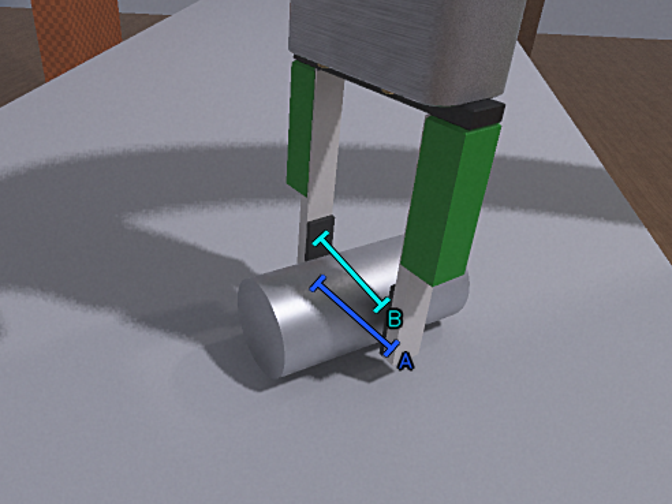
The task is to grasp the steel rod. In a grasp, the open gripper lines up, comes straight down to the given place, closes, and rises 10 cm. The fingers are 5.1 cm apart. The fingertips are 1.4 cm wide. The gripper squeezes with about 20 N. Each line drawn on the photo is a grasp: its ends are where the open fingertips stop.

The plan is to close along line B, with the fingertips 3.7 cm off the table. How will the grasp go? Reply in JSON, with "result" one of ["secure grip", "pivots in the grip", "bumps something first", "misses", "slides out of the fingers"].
{"result": "slides out of the fingers"}
